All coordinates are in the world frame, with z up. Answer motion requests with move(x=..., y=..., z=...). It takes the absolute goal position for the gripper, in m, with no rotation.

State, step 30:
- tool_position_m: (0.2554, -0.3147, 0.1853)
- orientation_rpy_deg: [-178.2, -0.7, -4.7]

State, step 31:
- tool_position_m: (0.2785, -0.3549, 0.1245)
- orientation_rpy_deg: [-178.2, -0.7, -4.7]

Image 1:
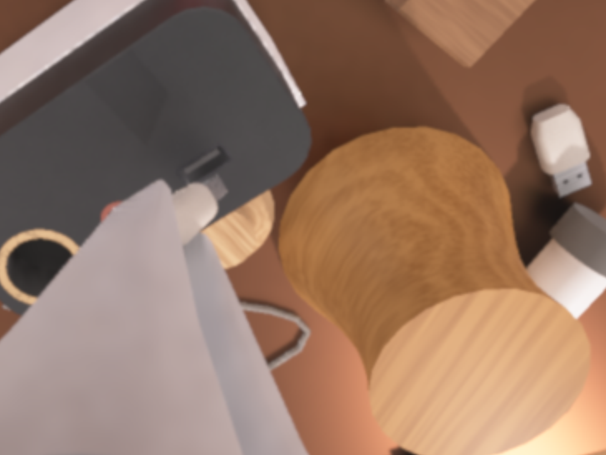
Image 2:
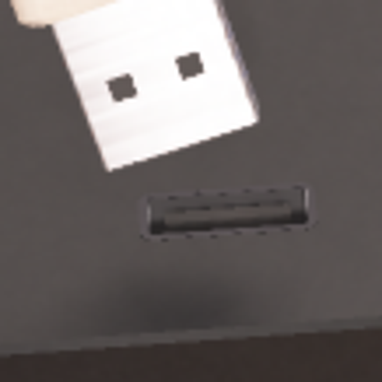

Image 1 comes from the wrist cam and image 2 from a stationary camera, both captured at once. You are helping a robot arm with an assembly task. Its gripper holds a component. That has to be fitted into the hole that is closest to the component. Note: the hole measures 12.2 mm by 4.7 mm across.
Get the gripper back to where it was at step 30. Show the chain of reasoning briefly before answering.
Now at (0.2785, -0.3549, 0.1245)
Move by (-0.0231, 0.0402, 0.0608)
x: 0.2785 - 0.0231 = 0.2554
y: -0.3549 + 0.0402 = -0.3147
z: 0.1245 + 0.0608 = 0.1853
Answer: move(x=0.2554, y=-0.3147, z=0.1853)
